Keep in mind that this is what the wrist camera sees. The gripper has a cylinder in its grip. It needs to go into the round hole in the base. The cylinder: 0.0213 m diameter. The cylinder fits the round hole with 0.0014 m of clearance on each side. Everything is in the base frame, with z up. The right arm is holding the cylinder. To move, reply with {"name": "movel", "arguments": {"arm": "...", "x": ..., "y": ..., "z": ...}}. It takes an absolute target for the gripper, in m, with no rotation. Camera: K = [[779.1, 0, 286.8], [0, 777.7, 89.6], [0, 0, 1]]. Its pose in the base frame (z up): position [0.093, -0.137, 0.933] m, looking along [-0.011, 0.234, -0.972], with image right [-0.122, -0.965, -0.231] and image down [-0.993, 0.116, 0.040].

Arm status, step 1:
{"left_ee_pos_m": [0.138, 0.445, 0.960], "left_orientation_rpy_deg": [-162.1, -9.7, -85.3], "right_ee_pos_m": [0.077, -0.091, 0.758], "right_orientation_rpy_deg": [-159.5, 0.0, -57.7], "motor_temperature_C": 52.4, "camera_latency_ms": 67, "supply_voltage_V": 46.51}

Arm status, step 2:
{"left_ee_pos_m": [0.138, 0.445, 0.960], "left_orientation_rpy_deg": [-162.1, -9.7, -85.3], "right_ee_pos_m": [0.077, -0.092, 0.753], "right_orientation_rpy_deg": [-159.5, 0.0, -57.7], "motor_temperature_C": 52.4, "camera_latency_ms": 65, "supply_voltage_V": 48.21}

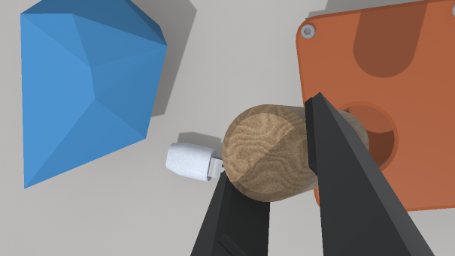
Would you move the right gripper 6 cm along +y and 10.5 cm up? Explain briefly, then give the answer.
Now at [0.077, -0.092, 0.753]
Move by [0.000, 0.060, 0.105]
x: 0.077 + 0.000 = 0.077
y: -0.092 + 0.060 = -0.032
z: 0.753 + 0.105 = 0.858
Answer: {"name": "movel", "arguments": {"arm": "right", "x": 0.077, "y": -0.032, "z": 0.858}}
